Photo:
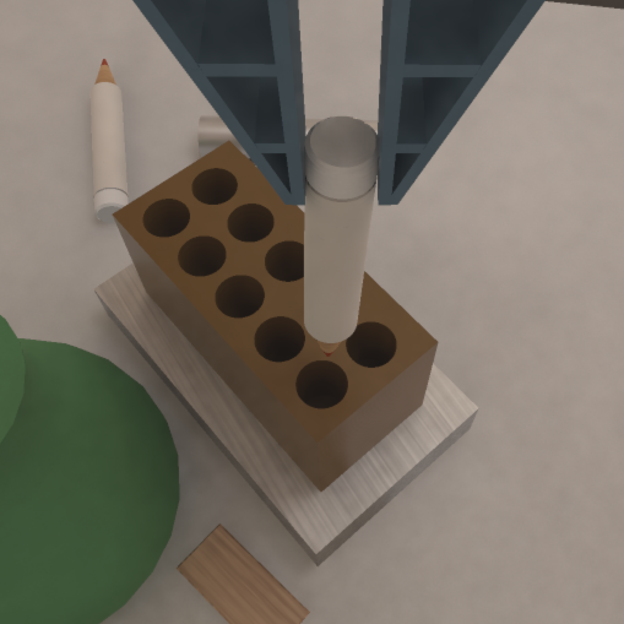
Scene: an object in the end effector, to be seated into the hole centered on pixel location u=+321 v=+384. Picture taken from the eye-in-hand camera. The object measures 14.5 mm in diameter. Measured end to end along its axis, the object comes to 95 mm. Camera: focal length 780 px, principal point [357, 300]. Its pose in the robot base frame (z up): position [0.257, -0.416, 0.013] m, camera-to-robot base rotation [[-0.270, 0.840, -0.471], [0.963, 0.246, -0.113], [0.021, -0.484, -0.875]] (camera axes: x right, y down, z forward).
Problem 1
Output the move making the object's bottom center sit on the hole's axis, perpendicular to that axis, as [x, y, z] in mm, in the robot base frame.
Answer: [7.1, 0.1, 0.0]
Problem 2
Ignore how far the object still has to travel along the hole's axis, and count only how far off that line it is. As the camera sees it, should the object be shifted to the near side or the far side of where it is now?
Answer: the near side
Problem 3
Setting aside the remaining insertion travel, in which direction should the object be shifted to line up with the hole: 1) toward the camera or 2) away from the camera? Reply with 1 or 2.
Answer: 1
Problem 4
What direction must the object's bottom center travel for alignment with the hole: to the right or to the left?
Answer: Left
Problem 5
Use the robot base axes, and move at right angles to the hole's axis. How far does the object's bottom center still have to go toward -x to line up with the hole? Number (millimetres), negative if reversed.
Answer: -7.1
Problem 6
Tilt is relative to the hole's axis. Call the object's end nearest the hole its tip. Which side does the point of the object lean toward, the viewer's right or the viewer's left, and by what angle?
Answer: The viewer's left, 2°
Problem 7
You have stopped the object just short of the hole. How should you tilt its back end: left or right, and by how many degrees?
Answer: Left, 2°
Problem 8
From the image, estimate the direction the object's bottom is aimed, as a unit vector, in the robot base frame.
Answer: [0.01, -0.04, -1.00]
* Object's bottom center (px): [328, 354]
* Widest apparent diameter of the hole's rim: 53 px
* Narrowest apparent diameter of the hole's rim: 48 px
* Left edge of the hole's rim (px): [295, 385]
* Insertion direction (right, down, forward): [-0.02, 0.48, 0.87]
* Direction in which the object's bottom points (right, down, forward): [-0.06, 0.49, 0.87]
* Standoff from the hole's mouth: 6.3 mm
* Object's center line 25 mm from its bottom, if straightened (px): [327, 314]
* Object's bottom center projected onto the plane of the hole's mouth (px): [328, 363]
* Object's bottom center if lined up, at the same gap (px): [321, 375]
